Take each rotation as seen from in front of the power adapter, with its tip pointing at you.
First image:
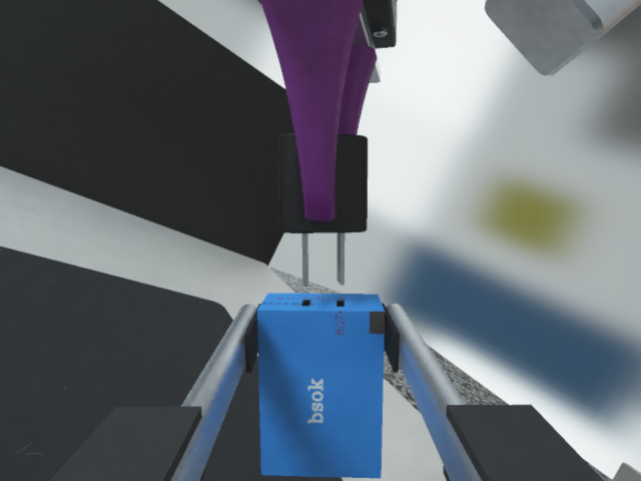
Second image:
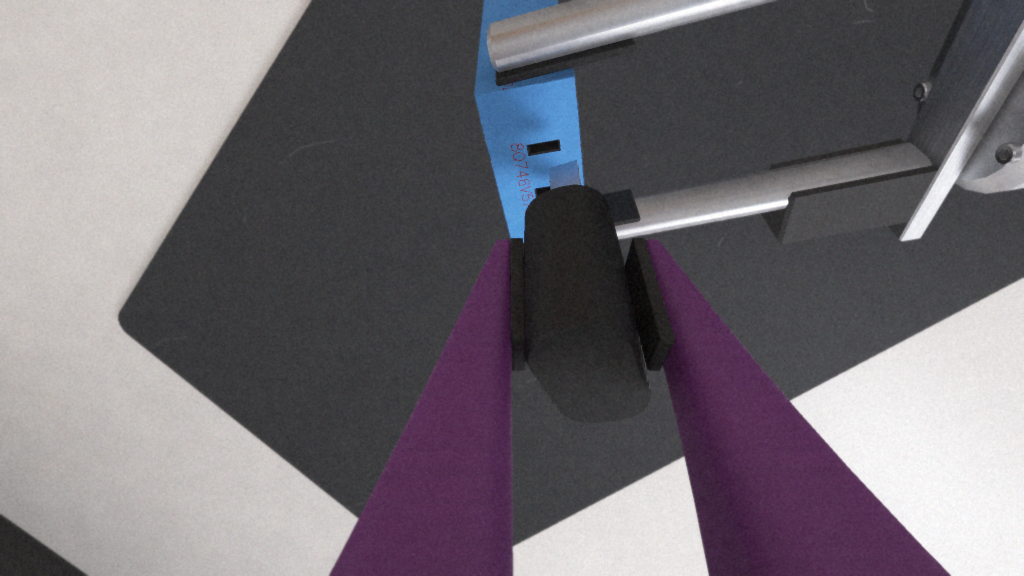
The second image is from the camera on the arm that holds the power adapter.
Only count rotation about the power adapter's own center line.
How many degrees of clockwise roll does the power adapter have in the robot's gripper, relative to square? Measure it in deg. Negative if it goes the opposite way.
21
